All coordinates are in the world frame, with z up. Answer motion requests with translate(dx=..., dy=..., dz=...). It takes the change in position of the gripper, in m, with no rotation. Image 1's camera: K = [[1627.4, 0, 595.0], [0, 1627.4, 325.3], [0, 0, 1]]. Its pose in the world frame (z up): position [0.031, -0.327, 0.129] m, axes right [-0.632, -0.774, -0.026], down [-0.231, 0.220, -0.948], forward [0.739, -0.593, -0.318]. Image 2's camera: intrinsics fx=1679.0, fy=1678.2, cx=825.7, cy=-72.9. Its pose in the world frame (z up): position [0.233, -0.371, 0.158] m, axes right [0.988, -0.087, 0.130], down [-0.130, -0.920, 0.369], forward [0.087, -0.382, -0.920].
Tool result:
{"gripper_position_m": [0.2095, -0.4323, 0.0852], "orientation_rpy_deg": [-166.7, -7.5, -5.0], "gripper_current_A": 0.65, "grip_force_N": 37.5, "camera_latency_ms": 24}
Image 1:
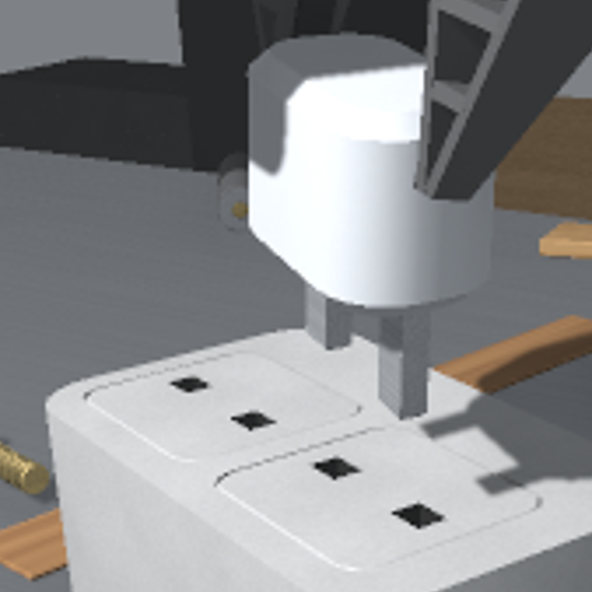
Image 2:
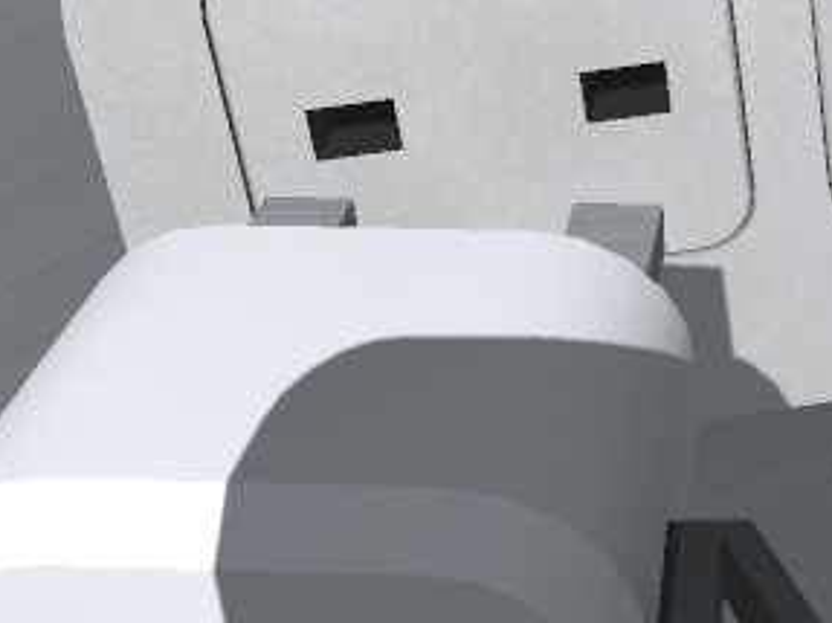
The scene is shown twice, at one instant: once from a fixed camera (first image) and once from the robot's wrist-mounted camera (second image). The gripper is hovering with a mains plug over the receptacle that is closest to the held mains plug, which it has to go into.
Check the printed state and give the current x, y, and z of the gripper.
[0.2095, -0.4323, 0.0852]
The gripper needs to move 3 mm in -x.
translate(dx=-0.0030, dy=0.0000, dz=0.0000)
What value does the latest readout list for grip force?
37.5 N
